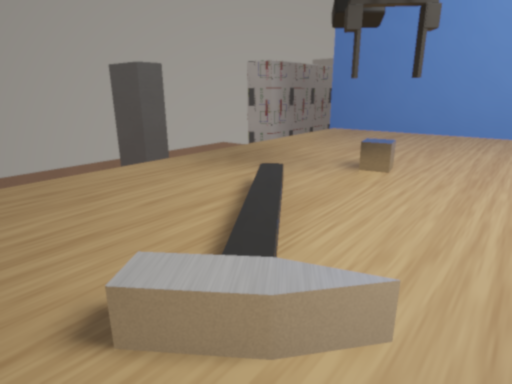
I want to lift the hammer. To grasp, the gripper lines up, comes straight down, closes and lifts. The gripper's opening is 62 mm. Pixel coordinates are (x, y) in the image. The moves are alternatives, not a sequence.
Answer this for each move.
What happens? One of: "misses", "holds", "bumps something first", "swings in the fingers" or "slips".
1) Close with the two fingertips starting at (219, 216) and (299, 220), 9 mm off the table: swings in the fingers
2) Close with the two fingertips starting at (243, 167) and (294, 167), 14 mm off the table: misses
